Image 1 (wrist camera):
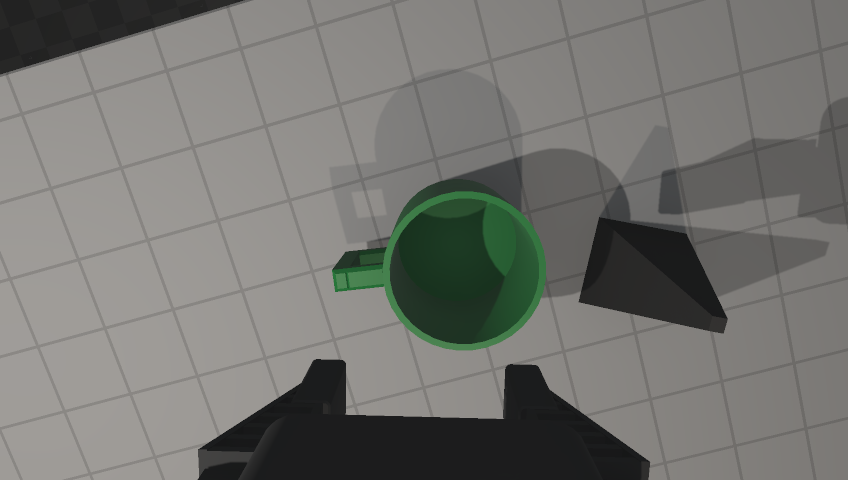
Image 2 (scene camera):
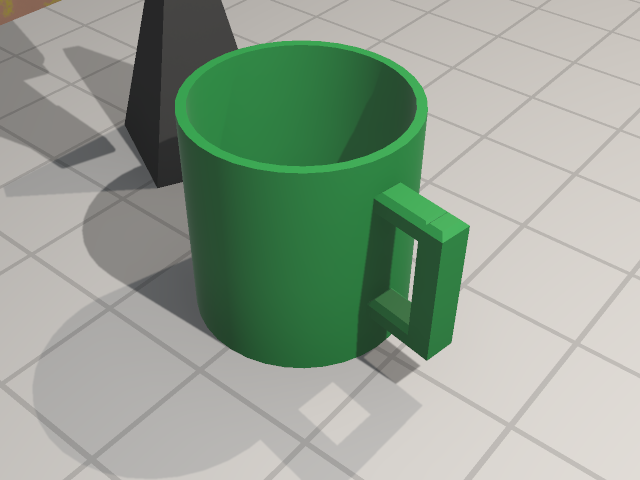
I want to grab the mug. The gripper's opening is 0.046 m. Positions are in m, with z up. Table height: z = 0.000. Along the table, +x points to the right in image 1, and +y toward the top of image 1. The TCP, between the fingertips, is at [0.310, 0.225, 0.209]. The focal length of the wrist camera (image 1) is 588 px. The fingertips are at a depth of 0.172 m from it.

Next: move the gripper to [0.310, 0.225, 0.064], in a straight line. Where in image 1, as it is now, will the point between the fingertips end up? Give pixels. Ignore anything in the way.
[427, 274]

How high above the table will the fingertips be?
0.064 m

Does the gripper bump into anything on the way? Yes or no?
Yes

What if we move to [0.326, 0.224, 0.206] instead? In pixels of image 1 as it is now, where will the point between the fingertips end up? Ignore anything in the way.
[480, 389]

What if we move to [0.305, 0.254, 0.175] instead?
[413, 268]
